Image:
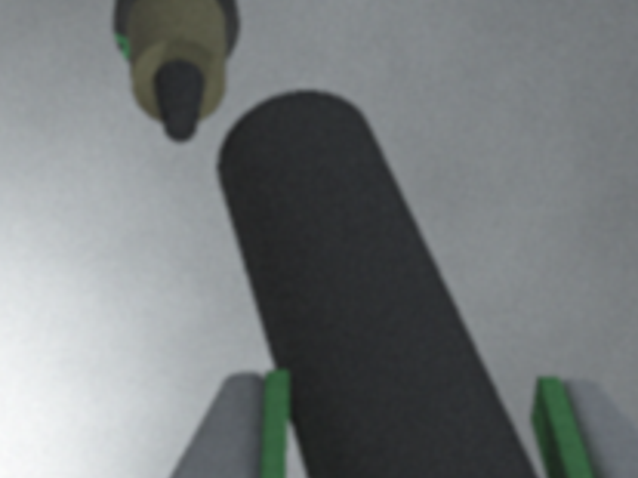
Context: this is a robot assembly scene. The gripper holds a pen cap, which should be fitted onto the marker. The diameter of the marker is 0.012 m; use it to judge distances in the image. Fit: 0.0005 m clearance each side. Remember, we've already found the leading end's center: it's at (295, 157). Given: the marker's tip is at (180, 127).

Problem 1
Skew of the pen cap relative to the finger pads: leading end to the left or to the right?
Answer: left
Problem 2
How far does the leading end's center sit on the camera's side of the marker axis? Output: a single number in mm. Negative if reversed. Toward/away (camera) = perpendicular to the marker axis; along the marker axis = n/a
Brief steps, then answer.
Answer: Leading end at (295, 157), marker at (180, 127)
Gap along the axis ≈ 6.4 mm
Pushed straight on, it lands at (289, 127)
Its miss has a component of 12.1 px further from the camera
Scale that way ≈ 8.48 px/mm
Offset = 12.1 / 8.48 = 1.4 mm
Answer: -1.4
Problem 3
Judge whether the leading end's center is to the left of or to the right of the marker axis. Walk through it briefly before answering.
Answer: Leading end at (295, 157), marker at (180, 127)
Gap along the axis ≈ 6.4 mm
Pushed straight on, it lands at (289, 127)
Its miss has a component of 108.2 px to the right
Scale that way ≈ 9.48 px/mm
Offset = 108.2 / 9.48 = 11.4 mm
Answer: right
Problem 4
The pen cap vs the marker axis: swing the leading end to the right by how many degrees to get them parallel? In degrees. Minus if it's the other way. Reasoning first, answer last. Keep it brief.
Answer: Leading end at (295, 157)
30 mm back along its center line: (375, 366)
If it were straight, that would be at (331, 339)
The difference has a component of 43.8 px to the right
At about 12.19 px/mm, that's 43.8 / 12.19 = 3.6 mm
Its tail end leans asin(3.6 / 30) = 7° that way, so its leading end points to the left
Answer: 7
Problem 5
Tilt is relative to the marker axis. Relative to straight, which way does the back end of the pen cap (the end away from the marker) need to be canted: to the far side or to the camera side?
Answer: Camera side
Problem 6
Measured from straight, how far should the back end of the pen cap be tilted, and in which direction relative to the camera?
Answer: 7°, toward the camera
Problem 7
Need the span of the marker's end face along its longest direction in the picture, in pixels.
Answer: 34 px
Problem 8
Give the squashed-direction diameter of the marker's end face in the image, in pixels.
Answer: 30 px
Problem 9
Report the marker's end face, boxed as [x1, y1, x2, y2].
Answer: [163, 112, 197, 143]
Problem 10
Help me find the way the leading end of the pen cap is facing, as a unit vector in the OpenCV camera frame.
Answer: [-0.21, -0.67, 0.72]
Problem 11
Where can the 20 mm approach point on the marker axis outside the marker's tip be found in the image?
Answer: (184, 230)
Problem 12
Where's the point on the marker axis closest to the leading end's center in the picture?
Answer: (181, 158)
